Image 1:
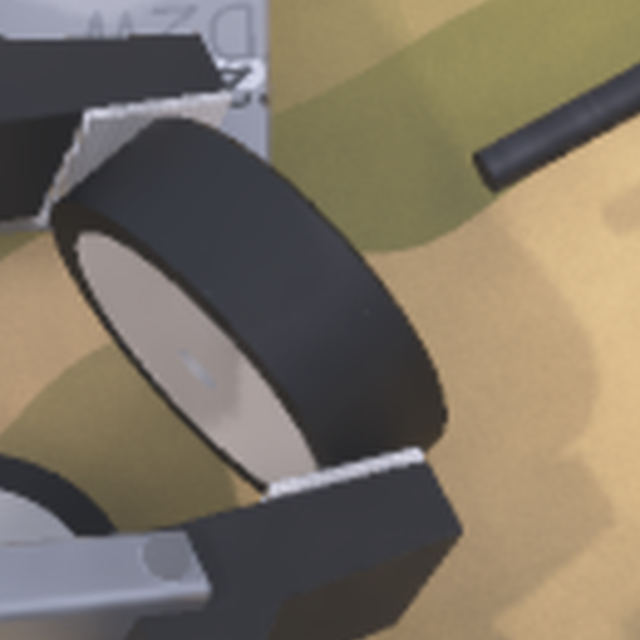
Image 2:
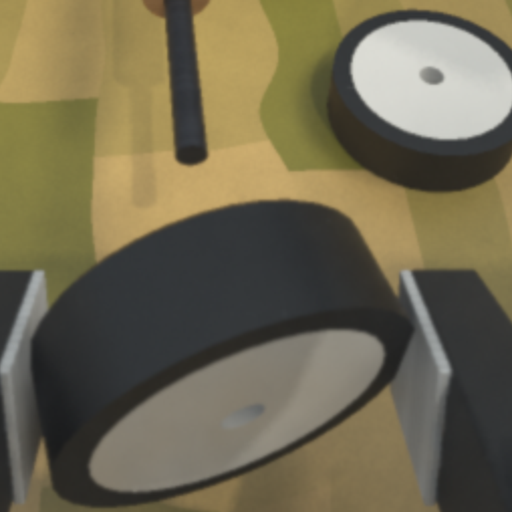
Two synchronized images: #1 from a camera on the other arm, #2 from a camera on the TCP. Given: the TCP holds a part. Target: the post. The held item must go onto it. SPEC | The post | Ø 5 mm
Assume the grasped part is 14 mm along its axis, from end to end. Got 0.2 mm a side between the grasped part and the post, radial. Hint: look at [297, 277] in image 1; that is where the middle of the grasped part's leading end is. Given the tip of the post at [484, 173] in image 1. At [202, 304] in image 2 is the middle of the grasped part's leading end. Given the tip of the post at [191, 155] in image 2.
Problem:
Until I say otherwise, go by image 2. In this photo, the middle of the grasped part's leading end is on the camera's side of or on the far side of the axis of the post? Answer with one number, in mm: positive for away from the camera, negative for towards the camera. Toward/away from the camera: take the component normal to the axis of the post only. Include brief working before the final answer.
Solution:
Image 2: leading end at [202, 304], post at [191, 155]
Image 1: leading end at [297, 277], post at [484, 173]
Let g be the gap along the axis, d the offset away from image 2's camera, and s the offset to the right in image 2
s ≈ -0.4 mm
In image 2 it looks 18.9 mm out along the axis: 0.81 g + 0.59 d = 18.9
In image 1 it looks 22.1 mm out along the axis: 0.97 g + 0.23 d - 0.12 s = 22.1
Solving: g = 22.4 mm, d = 1.2 mm
Answer: 1.2

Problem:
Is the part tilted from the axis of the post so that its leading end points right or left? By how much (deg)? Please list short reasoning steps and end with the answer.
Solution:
Leading end at [202, 304]
10 mm back along its center line: [229, 380]
If it were straight, that would be at [209, 385]
The difference has a component of 21.1 px right
At about 8.42 px/mm, that's 21.1 / 8.42 = 2.5 mm
Its tail end leans asin(2.5 / 10) = 14° that way, so its leading end points left
Answer: 14° left
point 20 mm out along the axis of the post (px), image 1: [320, 263]
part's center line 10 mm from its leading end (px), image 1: [227, 341]
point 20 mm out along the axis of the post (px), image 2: [203, 281]
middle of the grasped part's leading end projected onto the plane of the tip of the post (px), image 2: [189, 160]
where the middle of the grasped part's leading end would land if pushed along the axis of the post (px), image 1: [482, 176]
